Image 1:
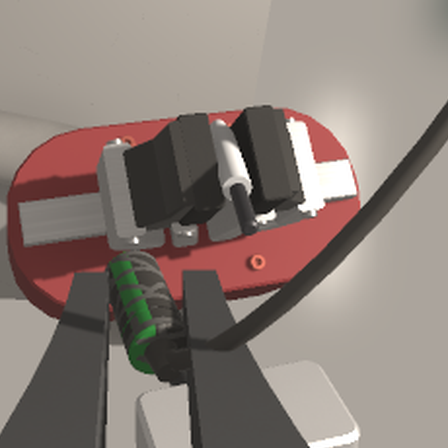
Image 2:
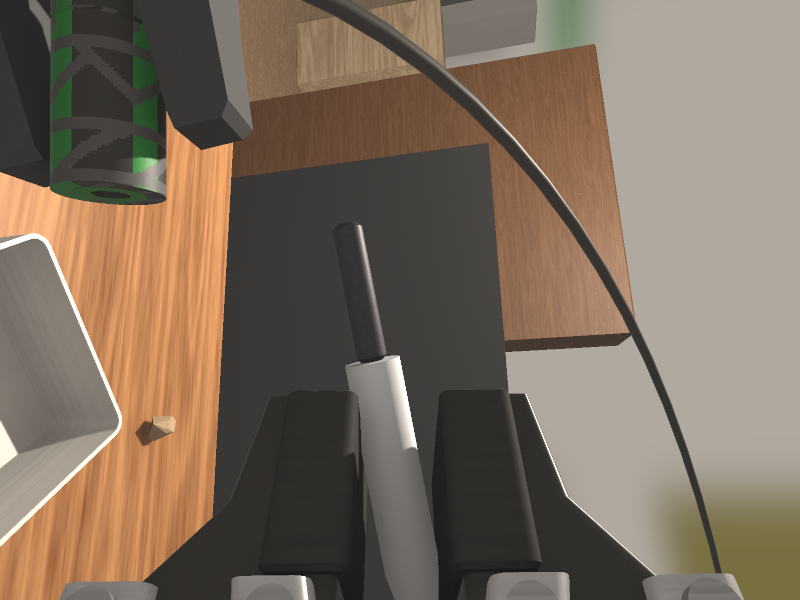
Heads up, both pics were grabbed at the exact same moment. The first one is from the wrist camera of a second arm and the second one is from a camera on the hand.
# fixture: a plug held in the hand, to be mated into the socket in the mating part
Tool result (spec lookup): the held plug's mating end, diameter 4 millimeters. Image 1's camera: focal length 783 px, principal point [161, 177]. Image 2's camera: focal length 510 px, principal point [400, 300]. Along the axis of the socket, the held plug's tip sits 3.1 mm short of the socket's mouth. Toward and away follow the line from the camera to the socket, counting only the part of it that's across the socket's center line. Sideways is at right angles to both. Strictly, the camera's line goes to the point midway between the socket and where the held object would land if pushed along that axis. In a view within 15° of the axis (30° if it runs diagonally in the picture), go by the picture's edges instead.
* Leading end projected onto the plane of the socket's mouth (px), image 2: [345, 200]
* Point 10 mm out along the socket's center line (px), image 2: [110, 277]
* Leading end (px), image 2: [346, 224]
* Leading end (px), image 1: [250, 229]
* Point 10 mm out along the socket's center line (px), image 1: [121, 248]
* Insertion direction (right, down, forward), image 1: [0.25, 0.47, -0.84]
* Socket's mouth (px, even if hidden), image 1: [131, 274]
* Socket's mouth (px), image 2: [110, 194]
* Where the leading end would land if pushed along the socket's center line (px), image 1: [255, 237]
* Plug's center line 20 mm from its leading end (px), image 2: [375, 376]
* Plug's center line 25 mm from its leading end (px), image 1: [232, 174]
